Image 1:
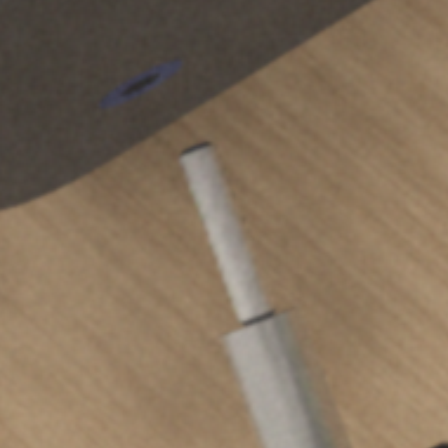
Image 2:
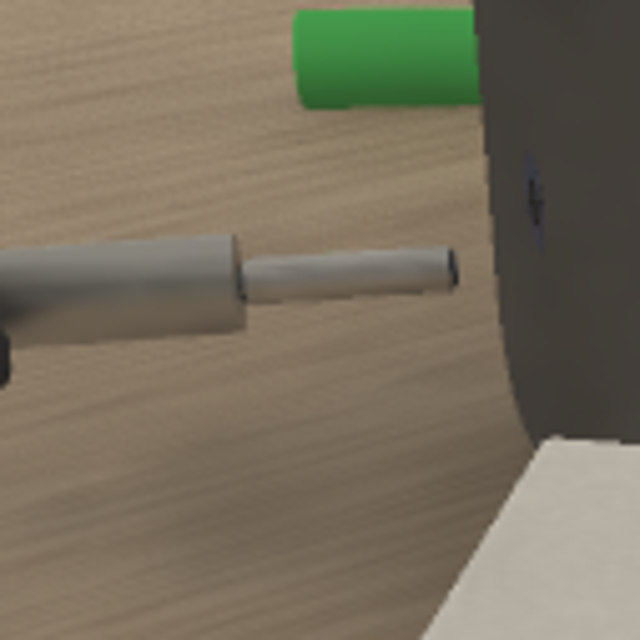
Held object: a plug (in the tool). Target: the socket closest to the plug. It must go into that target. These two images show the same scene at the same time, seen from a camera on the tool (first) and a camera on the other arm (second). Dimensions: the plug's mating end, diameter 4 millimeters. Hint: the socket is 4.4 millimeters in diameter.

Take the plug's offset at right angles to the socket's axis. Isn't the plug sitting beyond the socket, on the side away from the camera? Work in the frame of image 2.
Yes
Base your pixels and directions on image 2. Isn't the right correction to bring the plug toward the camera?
Yes
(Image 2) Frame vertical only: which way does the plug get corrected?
Toward the top
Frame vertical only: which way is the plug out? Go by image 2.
Toward the bottom
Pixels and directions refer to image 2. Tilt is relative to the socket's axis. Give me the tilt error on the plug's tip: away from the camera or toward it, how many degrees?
Toward the camera, 9°
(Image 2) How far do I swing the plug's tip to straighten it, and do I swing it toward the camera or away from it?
9°, away from the camera
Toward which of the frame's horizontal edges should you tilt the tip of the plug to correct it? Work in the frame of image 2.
Toward the top edge
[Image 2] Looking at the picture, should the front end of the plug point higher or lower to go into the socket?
higher
